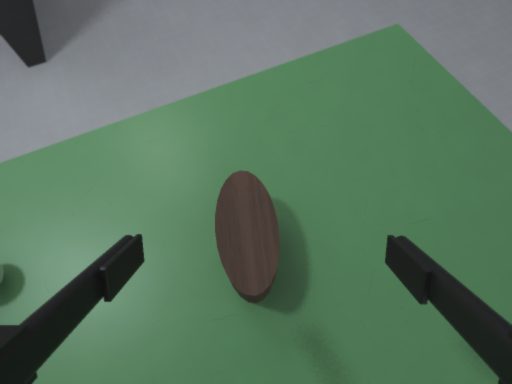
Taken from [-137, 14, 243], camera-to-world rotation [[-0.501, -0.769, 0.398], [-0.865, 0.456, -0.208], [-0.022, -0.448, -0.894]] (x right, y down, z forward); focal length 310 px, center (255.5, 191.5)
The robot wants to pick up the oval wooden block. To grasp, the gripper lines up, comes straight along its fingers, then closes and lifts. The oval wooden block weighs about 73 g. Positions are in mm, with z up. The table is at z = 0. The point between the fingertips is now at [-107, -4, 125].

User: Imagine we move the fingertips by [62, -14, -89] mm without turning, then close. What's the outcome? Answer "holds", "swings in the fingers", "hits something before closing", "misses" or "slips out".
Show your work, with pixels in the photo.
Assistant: Open fingertips: [172, 202] and [301, 202]
Their height above the table: 36 mm
Way in: clear.
The fingers overlap it by 8 mm from their tips.
Width at the pads: 43 mm
Once gripped, the pads press on it about 10° from head-on.
Weight: about 73 g
Center of mass: [247, 235]
The pads can hold that.
Answer: holds
